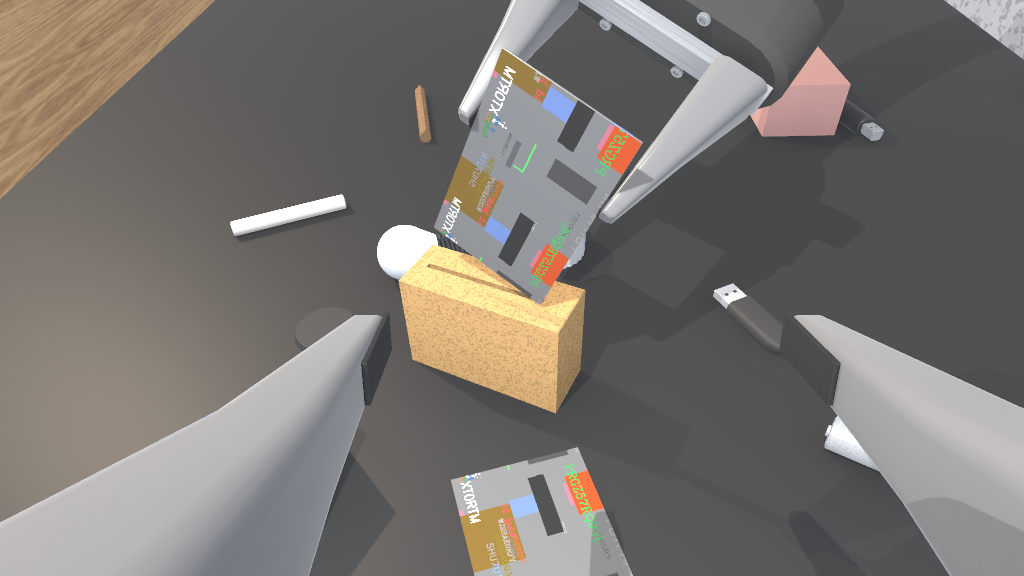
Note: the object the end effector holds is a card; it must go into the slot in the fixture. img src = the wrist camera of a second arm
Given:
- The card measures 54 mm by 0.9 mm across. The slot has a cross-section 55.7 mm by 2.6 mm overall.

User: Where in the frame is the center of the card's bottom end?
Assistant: (486, 265)
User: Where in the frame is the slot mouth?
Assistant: (483, 282)
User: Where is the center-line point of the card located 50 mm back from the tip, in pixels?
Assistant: (530, 176)
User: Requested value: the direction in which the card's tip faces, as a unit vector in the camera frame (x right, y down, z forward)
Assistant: [-0.34, 0.60, 0.72]
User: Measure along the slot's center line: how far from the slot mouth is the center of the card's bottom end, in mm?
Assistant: 13.0 mm
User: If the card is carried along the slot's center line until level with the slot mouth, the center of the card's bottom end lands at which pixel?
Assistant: (488, 289)
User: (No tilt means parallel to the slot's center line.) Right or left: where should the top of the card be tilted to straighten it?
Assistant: left
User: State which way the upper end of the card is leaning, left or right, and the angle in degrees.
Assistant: Right, 20 degrees
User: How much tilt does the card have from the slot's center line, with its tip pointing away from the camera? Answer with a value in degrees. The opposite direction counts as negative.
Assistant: 11
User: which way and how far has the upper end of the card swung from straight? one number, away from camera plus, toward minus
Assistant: -11°
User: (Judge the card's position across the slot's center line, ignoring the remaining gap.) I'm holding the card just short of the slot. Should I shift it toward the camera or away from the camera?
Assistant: I should shift it away from the camera.
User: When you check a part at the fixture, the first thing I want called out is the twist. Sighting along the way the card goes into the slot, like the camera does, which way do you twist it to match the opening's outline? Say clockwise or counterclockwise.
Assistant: counterclockwise
